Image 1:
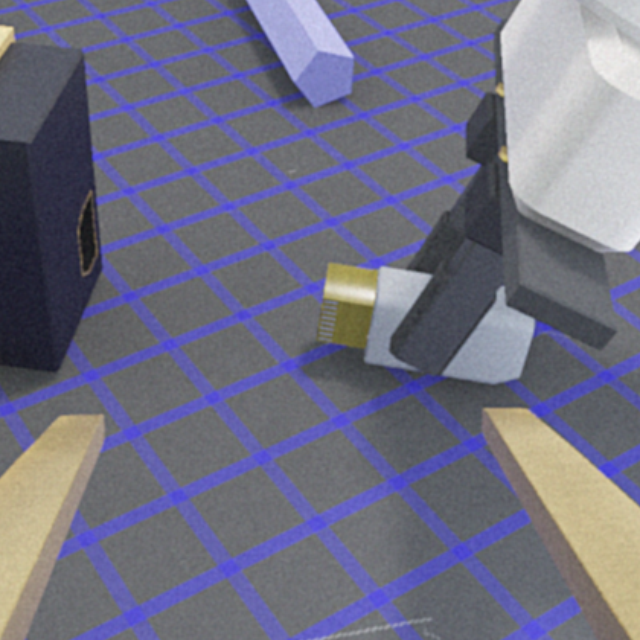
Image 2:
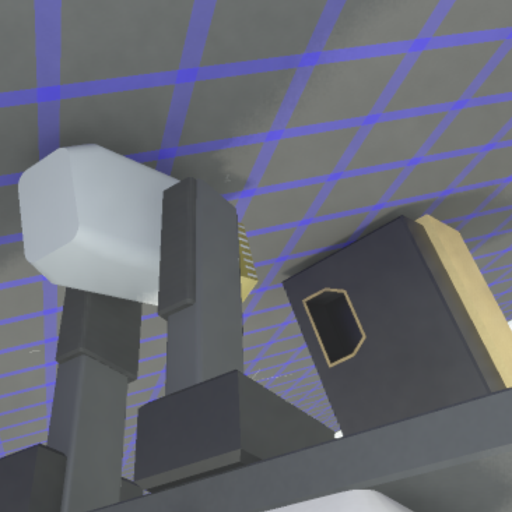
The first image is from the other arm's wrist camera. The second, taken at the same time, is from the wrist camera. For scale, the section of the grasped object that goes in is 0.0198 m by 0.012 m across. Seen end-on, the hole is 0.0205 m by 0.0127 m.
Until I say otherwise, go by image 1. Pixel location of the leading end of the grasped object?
(321, 306)

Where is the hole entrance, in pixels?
(87, 238)

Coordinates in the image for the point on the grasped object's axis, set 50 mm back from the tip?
(512, 337)

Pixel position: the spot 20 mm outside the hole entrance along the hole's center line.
(159, 246)

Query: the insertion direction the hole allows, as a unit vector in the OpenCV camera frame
[-0.99, -0.12, 0.10]

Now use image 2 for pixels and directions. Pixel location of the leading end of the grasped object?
(229, 262)

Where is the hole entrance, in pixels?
(335, 323)

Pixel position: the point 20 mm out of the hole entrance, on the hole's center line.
(303, 319)

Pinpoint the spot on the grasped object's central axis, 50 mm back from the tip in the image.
(61, 209)

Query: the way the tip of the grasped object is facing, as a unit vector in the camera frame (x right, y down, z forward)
[0.60, 0.24, 0.76]

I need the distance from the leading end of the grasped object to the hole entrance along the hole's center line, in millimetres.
65 mm

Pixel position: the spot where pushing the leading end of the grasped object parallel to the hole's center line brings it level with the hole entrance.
(350, 290)

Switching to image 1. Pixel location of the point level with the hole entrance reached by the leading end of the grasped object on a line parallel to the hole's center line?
(80, 277)

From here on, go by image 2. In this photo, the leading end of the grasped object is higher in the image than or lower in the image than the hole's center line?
Higher

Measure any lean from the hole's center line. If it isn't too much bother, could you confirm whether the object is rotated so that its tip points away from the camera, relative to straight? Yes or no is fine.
No

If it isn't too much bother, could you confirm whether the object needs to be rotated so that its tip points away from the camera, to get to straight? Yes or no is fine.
Yes

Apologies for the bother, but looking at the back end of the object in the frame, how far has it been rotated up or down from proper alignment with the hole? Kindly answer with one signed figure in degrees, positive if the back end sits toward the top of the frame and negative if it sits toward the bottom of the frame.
+3°

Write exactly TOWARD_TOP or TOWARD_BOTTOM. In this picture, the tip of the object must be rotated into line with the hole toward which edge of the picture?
TOWARD_TOP

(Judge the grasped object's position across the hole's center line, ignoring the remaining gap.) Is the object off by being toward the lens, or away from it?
Toward the lens, 3 mm.

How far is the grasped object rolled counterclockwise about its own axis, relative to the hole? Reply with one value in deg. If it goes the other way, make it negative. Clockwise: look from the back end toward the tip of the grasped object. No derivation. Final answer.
-5

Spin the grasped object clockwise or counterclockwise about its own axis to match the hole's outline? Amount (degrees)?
Counterclockwise, 5 degrees
